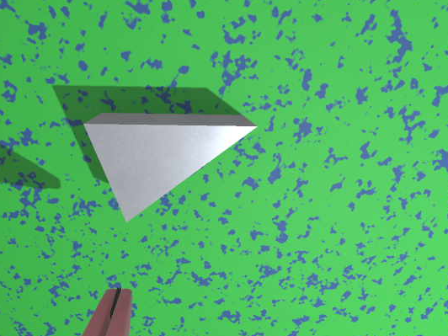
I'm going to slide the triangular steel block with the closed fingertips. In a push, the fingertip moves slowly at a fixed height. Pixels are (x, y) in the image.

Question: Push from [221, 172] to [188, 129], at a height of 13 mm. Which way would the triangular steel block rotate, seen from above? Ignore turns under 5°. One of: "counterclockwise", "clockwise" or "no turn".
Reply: counterclockwise
